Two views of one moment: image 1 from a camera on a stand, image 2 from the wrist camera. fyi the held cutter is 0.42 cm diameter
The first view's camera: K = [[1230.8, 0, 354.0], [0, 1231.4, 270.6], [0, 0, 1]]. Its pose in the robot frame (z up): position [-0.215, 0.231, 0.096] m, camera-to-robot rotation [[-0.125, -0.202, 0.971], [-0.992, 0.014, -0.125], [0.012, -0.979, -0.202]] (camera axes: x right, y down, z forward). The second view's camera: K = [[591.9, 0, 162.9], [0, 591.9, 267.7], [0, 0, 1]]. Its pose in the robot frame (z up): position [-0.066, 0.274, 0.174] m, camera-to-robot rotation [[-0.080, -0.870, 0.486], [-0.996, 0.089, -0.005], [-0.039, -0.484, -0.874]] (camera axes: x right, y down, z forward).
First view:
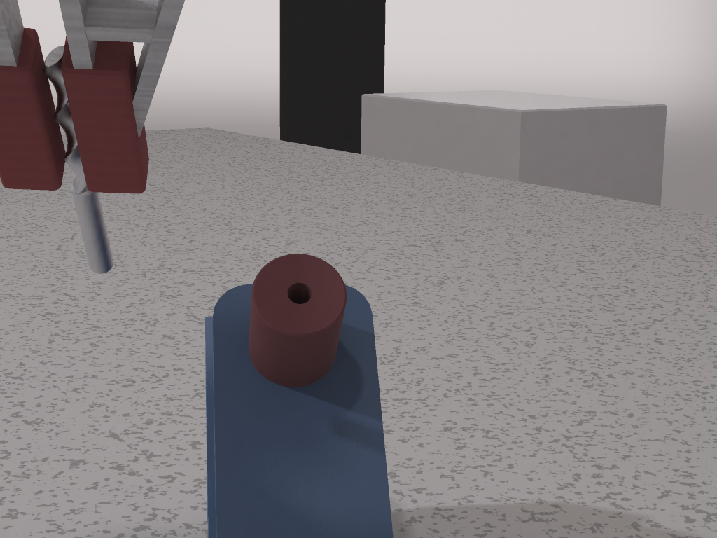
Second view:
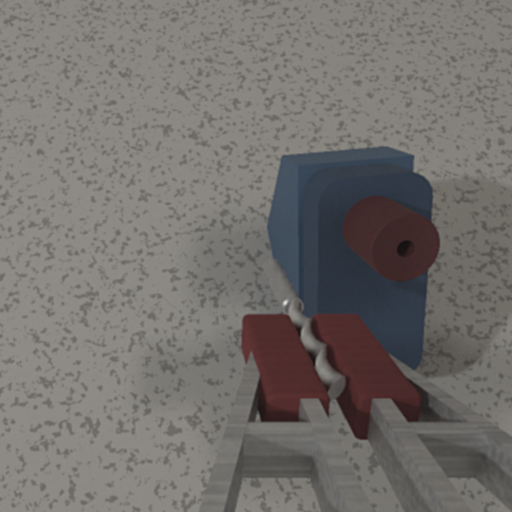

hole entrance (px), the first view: (299, 293)
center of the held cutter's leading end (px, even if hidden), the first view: (101, 264)
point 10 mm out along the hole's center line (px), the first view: (303, 265)
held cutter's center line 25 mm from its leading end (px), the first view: (83, 183)
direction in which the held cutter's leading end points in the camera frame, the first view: [-0.06, 0.51, 0.86]
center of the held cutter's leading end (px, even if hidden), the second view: (271, 266)
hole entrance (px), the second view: (405, 248)
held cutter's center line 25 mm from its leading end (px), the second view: (293, 308)
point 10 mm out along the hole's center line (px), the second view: (423, 261)
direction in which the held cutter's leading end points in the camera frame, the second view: [0.00, -0.32, 0.95]
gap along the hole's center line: 8.6 mm
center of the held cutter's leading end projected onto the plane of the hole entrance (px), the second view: (264, 255)
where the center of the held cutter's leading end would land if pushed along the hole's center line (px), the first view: (105, 288)
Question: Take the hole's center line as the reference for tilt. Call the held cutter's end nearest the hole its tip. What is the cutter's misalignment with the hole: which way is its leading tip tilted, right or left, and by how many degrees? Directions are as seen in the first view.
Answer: Right, 2 degrees
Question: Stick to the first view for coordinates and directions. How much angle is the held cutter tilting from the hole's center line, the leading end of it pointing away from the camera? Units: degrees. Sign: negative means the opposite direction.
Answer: 0
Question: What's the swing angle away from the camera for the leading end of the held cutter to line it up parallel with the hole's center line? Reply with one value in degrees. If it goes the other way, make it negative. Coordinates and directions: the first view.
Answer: 0
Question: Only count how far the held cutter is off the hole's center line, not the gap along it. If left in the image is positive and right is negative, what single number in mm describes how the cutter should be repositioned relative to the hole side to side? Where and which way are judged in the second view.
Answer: -35.2 mm
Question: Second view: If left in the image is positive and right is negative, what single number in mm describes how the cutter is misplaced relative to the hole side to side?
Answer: +35.2 mm
